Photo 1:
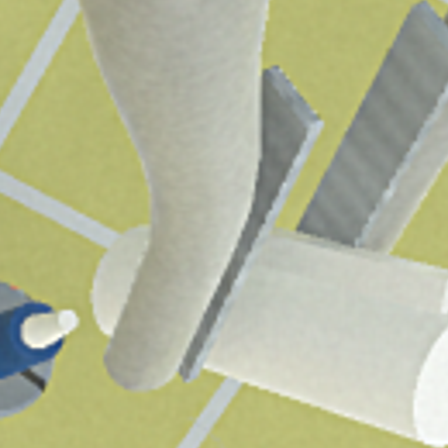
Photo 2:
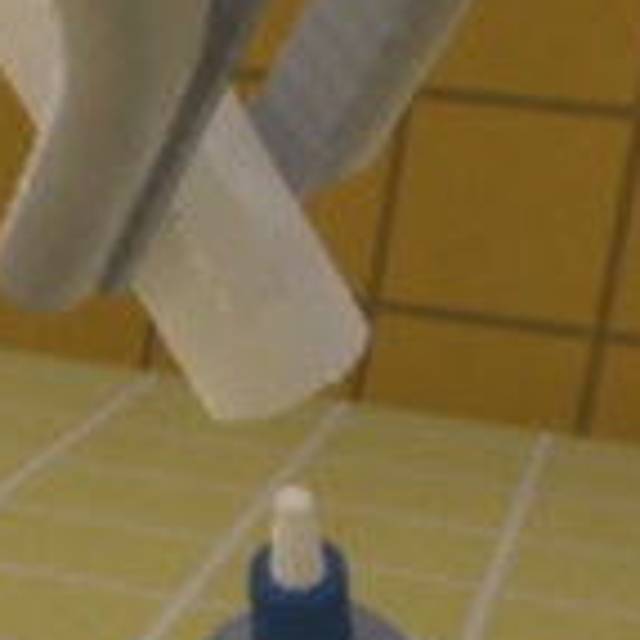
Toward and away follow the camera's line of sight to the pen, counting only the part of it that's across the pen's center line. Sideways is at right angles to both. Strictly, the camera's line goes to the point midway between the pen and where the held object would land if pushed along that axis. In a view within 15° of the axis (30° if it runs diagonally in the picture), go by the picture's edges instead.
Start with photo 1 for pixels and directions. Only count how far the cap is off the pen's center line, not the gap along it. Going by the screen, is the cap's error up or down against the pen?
The error is up on the screen.
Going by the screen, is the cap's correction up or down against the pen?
The correction is down on the screen.
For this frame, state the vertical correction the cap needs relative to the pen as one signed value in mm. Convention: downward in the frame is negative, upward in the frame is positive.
-1 mm
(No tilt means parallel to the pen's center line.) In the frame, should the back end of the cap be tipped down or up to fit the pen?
up
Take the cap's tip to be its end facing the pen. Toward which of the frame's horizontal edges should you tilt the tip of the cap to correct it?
Toward the bottom edge
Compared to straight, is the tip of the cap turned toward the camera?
Yes
